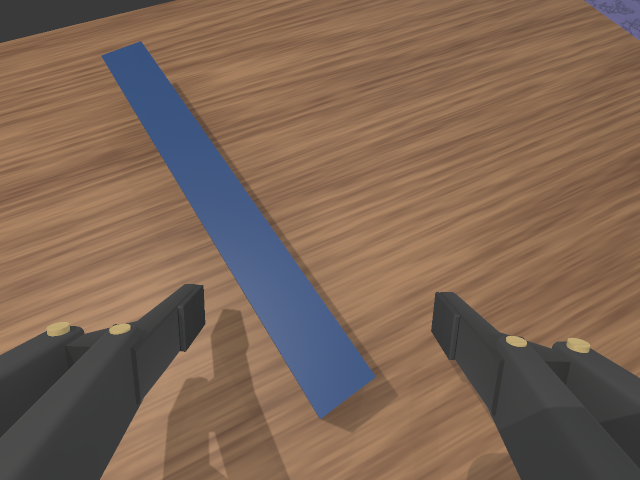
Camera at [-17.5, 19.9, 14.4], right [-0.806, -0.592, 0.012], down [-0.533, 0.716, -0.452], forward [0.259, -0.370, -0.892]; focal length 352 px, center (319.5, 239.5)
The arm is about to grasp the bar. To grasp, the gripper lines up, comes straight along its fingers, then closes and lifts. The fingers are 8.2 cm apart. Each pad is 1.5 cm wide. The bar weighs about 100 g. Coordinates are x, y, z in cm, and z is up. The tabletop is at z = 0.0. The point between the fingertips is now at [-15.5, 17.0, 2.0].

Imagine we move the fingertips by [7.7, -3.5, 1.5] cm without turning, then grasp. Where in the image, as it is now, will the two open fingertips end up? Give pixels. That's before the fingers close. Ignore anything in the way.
[122, 120] and [319, 126]

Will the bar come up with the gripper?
No

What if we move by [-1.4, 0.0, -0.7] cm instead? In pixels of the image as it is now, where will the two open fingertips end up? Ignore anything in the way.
[237, 332] and [461, 339]

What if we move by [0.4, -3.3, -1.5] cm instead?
[261, 249] and [449, 254]
